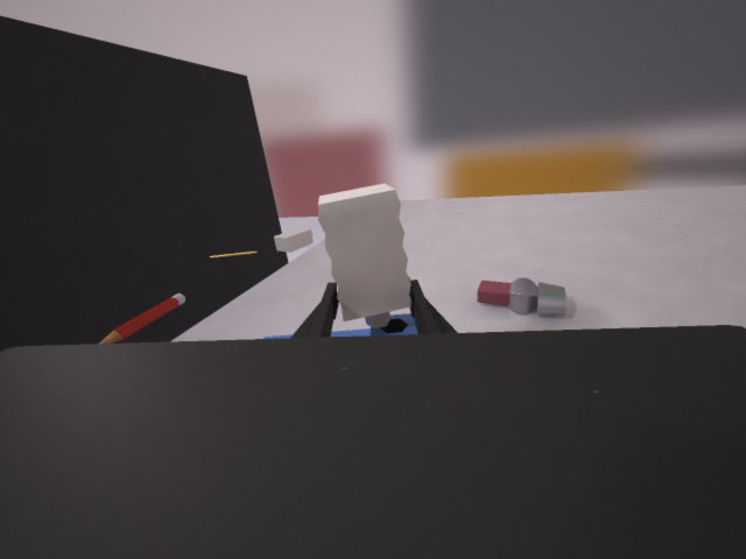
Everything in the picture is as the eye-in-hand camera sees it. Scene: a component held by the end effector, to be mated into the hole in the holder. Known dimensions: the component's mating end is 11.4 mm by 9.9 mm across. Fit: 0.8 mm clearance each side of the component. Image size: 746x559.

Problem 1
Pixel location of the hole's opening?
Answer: (393, 325)
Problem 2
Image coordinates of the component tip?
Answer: (378, 321)
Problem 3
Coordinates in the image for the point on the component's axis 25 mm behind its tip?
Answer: (369, 271)
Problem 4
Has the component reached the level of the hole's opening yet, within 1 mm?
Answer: yes
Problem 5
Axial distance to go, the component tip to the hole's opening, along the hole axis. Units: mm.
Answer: 0.5 mm
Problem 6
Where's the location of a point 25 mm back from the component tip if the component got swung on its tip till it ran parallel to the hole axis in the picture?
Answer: (373, 271)
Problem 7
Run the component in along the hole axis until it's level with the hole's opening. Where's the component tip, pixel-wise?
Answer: (378, 322)
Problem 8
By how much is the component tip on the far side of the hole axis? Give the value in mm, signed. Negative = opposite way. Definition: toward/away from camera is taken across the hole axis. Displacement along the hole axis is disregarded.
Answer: 3.3
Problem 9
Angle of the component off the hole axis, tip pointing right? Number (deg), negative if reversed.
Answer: 4
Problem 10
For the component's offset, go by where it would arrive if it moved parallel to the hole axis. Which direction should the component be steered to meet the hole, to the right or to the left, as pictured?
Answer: It should be steered to the right.
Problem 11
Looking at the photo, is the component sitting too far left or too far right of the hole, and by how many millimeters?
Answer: Too far left, 6.5 mm
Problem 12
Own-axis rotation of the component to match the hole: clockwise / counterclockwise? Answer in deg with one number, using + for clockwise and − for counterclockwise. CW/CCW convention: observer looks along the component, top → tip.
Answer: 9
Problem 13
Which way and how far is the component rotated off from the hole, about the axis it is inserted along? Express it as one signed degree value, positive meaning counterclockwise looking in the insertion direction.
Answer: +9°
